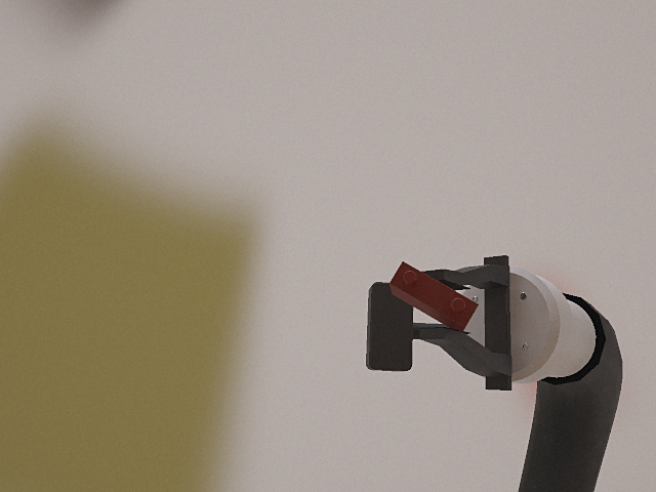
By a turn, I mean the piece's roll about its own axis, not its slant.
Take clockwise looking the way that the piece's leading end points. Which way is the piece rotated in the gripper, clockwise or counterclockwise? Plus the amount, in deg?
29° counterclockwise

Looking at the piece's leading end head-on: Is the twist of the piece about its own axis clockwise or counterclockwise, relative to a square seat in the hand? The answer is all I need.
Clockwise

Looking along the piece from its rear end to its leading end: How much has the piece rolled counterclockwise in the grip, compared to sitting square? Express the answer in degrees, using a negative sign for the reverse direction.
29
